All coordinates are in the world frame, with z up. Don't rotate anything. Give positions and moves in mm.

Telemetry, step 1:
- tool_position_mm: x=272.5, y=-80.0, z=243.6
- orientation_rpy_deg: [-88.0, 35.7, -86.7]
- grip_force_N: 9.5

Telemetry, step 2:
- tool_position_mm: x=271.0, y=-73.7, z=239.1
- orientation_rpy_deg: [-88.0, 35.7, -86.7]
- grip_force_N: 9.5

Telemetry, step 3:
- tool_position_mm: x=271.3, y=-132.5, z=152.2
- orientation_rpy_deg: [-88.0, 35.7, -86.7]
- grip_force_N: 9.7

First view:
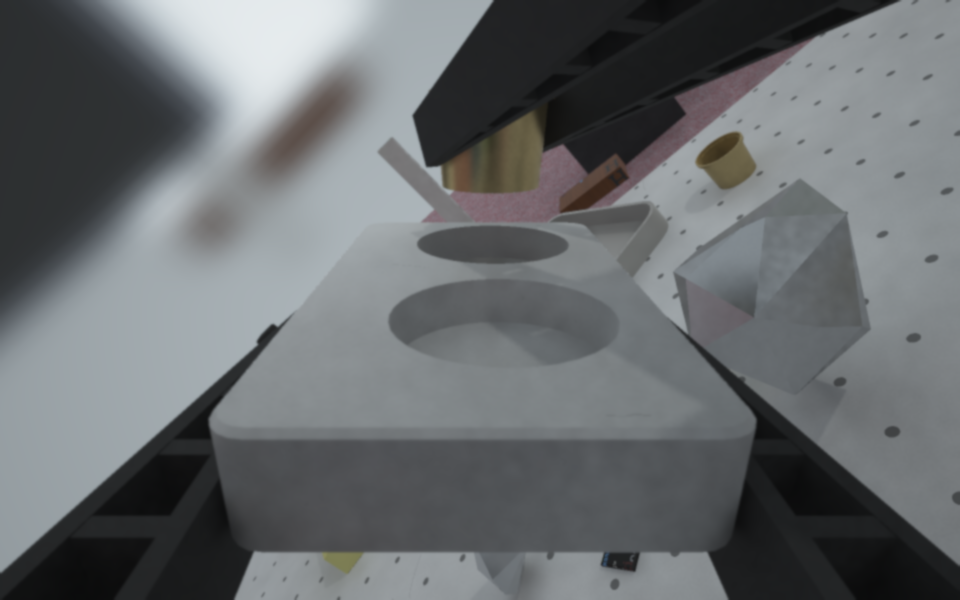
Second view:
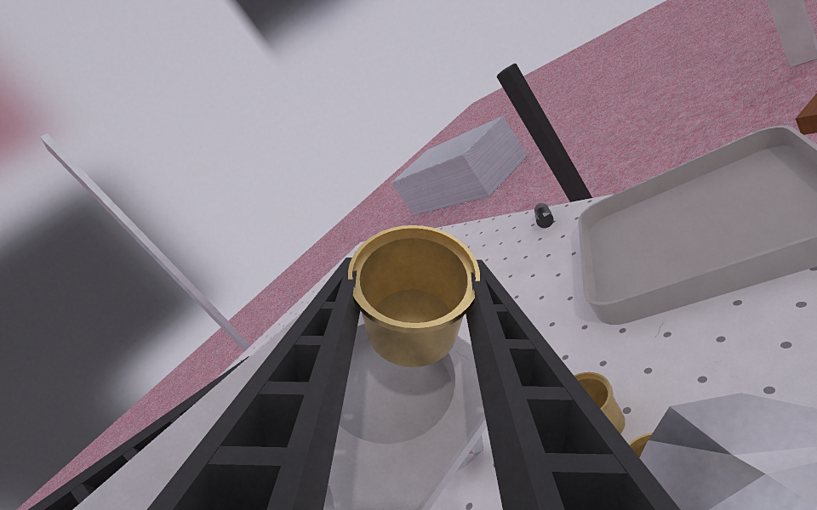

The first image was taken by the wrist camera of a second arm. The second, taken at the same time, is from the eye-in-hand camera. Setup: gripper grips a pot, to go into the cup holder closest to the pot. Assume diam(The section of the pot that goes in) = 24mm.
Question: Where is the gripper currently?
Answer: x=271.3, y=-132.5, z=152.2
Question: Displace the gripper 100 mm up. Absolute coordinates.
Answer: x=271.3, y=-132.5, z=252.2
